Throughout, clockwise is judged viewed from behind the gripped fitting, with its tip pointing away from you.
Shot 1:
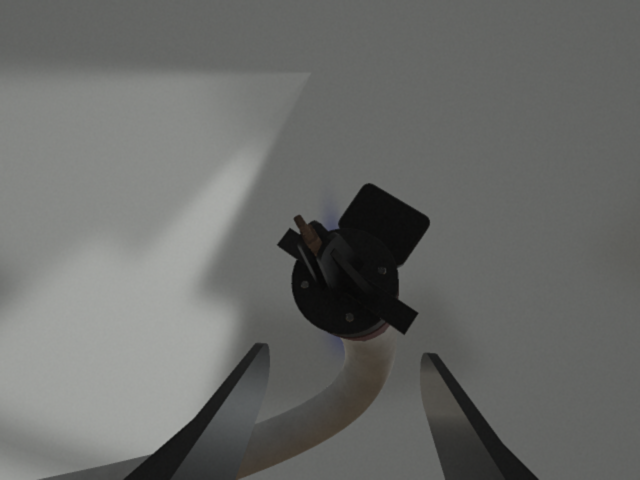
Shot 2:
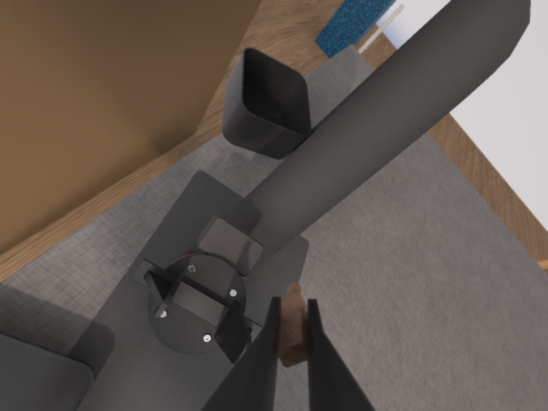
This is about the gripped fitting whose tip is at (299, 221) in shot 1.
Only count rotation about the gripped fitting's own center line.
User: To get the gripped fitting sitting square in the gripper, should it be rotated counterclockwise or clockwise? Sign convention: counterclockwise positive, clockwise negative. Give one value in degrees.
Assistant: -27
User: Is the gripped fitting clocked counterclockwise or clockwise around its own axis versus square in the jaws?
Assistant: Counterclockwise
